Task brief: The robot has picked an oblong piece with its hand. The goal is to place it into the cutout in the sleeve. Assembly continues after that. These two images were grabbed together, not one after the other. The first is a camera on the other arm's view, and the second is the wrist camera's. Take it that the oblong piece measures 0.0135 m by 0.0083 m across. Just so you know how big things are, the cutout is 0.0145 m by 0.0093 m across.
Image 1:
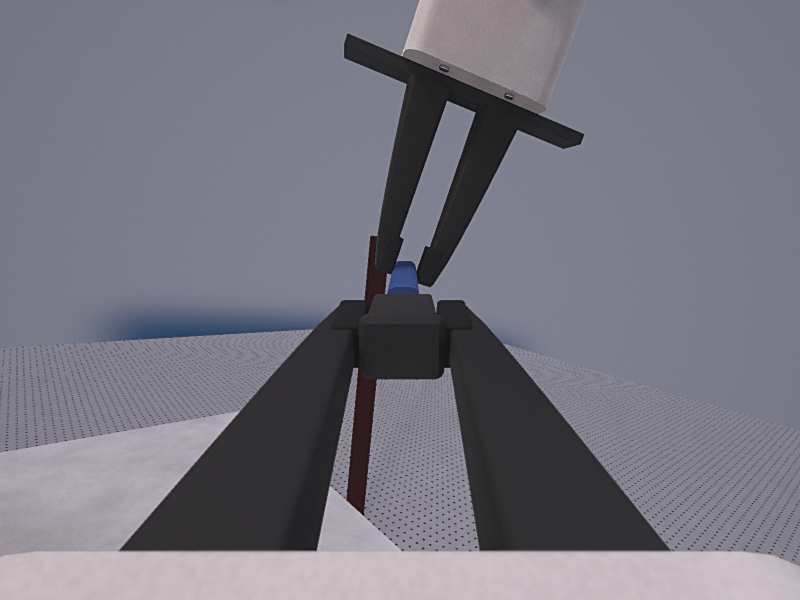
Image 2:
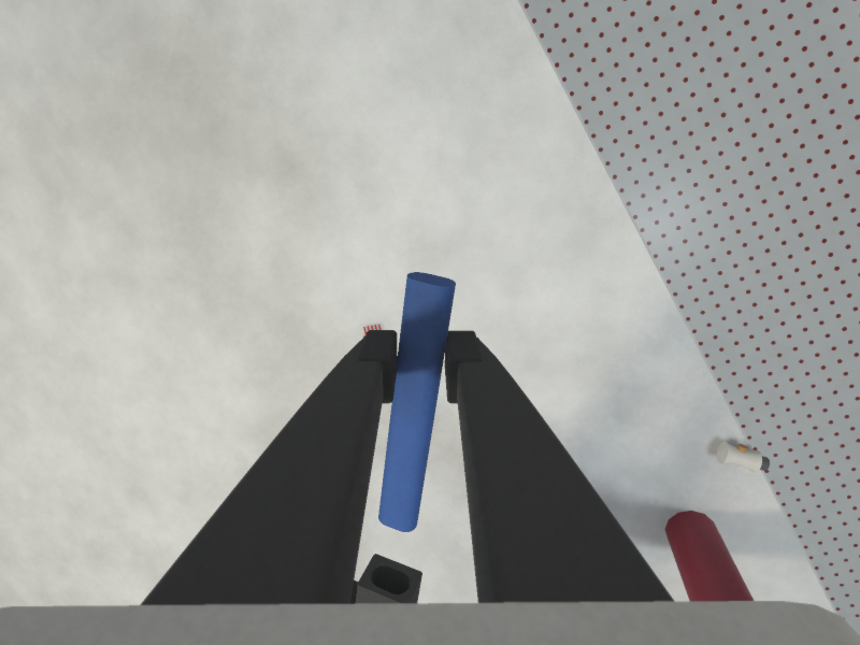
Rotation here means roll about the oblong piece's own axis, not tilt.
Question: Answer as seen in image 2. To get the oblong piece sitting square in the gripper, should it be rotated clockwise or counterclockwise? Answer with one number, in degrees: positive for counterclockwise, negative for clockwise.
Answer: +19
